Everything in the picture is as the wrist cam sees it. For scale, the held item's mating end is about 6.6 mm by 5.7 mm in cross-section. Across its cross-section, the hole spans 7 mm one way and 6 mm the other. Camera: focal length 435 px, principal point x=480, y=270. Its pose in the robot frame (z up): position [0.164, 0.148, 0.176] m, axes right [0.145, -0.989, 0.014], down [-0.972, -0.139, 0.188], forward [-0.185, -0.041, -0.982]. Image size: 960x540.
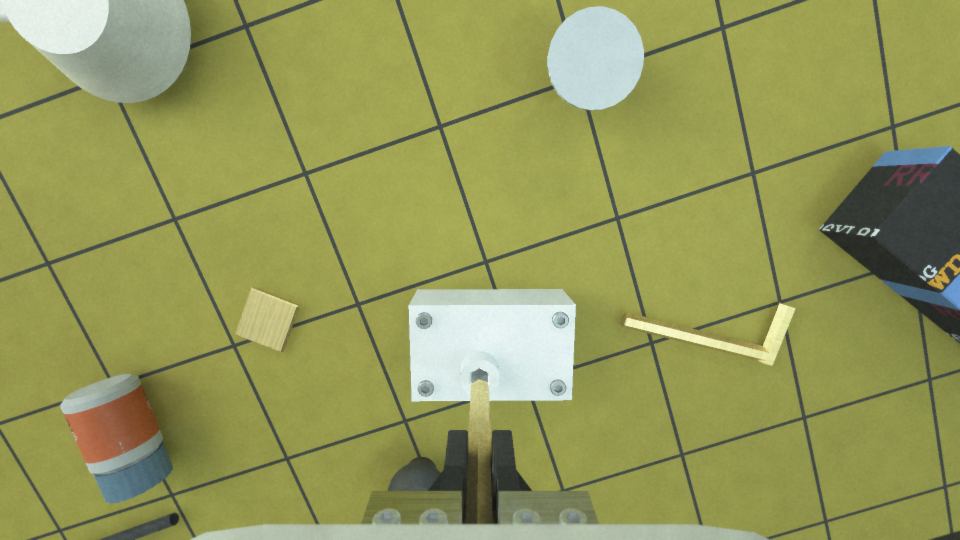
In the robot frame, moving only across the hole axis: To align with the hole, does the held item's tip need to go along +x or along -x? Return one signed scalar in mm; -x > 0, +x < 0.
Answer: 0.1

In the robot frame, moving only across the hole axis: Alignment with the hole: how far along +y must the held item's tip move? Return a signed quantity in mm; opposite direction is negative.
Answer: 0.0

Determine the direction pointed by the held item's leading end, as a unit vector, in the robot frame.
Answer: [0.05, -0.01, -1.00]

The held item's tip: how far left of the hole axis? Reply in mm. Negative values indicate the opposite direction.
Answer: 0.0

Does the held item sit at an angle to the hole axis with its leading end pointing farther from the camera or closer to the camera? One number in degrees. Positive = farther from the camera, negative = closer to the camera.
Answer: -3

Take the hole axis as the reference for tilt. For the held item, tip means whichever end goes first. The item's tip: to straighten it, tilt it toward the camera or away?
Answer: Away, by 3°.

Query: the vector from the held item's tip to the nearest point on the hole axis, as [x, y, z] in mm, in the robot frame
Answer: [-0.1, 0.0, 0.0]

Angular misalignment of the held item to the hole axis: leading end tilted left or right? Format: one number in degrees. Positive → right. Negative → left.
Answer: 1

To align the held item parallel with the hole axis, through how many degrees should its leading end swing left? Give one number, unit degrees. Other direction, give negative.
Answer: 1

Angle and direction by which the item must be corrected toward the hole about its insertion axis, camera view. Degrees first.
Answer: 9° clockwise

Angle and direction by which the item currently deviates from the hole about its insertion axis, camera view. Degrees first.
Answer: 9° counterclockwise

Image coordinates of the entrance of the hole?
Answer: x=479, y=378

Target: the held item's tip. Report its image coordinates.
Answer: x=480, y=387

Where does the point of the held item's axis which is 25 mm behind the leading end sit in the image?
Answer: x=480, y=431

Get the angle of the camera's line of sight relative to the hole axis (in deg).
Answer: 25

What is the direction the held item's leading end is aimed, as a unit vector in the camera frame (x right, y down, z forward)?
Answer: [0.00, -0.24, 0.97]

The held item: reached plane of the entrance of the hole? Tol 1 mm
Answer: no

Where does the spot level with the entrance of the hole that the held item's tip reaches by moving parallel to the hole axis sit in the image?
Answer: x=479, y=378

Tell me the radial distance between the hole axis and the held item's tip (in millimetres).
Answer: 0.1
